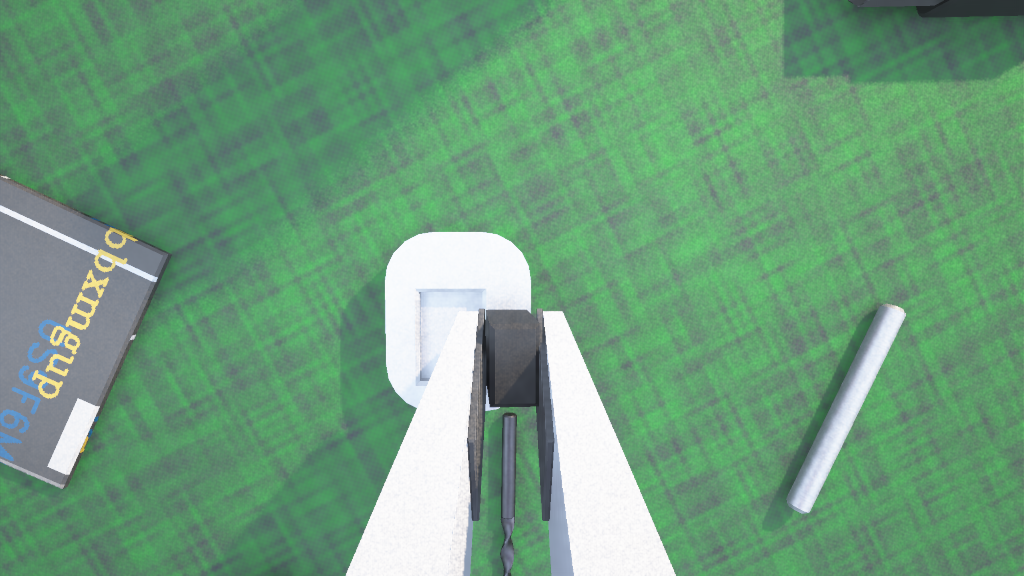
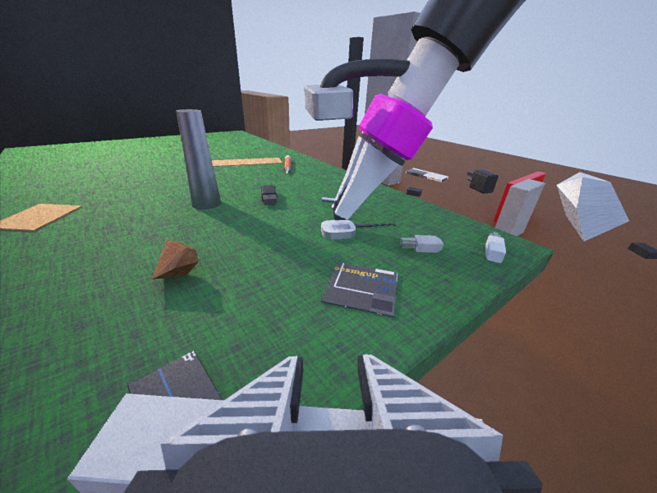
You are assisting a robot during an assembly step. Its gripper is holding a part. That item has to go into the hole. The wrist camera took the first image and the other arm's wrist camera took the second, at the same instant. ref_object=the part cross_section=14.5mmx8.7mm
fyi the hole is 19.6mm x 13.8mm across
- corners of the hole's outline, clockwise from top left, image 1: (418, 292), (482, 292), (482, 381), (419, 382)
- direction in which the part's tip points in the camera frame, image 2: [-0.03, 0.88, 0.48]
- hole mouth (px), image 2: (341, 226)
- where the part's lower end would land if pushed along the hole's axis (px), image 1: (505, 340)
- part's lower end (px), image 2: (339, 219)
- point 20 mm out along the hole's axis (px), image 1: (442, 355)
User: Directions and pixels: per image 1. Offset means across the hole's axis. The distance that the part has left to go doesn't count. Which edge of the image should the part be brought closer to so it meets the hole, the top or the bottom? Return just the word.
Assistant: top
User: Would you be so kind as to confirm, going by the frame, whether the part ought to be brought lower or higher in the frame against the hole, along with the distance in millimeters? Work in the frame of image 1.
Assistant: Higher, 1 mm
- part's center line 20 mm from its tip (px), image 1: (514, 363)
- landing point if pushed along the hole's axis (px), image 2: (339, 221)
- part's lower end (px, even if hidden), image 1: (505, 343)
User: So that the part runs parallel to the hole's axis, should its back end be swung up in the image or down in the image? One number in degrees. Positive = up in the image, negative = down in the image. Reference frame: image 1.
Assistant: 0
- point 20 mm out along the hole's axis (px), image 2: (342, 210)
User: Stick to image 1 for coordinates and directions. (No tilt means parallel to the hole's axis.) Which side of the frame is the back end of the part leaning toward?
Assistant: Right
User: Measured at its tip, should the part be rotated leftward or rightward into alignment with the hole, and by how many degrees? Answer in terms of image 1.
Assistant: Rightward, 3°
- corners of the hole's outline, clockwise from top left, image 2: (332, 224), (347, 223), (350, 228), (334, 229)
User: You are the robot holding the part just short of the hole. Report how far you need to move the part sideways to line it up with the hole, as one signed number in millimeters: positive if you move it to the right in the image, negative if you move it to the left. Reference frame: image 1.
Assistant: -12 mm
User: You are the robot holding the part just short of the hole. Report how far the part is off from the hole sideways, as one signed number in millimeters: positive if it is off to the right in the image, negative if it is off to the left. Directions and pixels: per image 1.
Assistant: +12 mm
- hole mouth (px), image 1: (450, 337)
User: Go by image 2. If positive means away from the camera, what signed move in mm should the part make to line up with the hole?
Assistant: -12 mm
